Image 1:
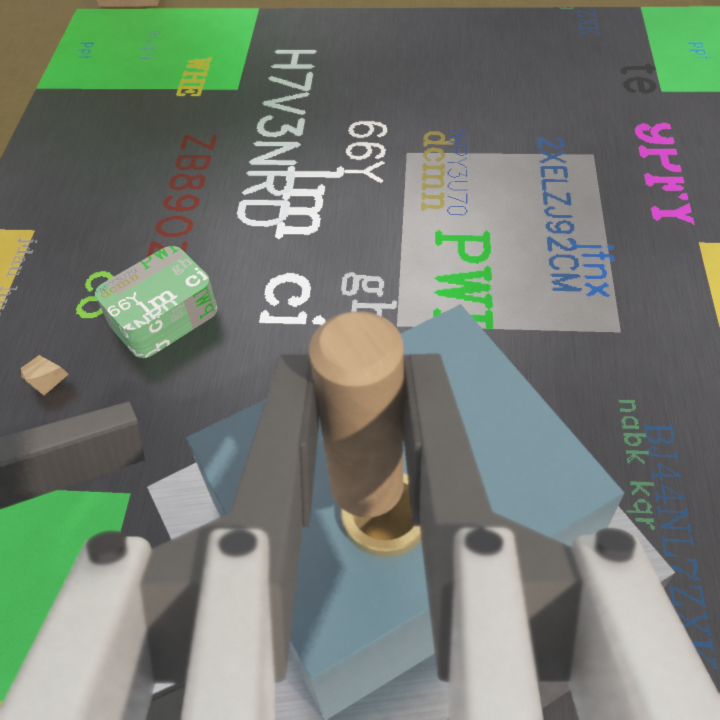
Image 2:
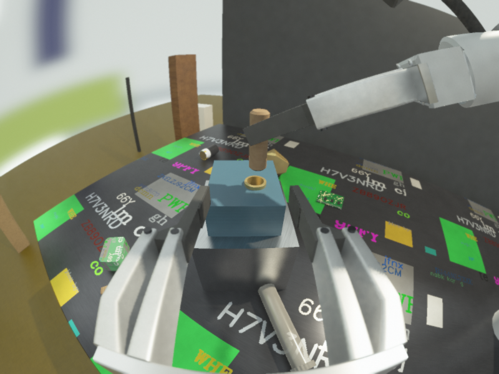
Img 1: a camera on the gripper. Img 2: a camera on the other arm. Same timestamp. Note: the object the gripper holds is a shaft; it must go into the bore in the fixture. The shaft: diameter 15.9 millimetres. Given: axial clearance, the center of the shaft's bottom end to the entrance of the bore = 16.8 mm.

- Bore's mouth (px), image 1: (385, 508)
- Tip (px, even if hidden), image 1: (367, 488)
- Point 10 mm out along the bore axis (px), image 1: (384, 488)
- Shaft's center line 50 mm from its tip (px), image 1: (356, 350)
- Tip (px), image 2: (257, 168)
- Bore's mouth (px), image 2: (255, 180)
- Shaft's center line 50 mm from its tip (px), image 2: (259, 113)
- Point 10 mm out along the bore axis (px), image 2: (255, 171)
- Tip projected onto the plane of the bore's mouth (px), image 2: (256, 183)
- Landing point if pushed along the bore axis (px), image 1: (370, 521)

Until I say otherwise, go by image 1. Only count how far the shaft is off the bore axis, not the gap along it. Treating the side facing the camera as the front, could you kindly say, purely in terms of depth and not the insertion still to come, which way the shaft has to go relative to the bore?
Toward the back

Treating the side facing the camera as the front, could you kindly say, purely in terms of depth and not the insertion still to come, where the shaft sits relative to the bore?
In front of it

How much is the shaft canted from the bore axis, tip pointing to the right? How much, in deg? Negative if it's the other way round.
0

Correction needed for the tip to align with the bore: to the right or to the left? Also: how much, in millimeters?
Right, 3.8 mm

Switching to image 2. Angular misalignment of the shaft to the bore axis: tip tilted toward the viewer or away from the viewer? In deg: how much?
0 degrees
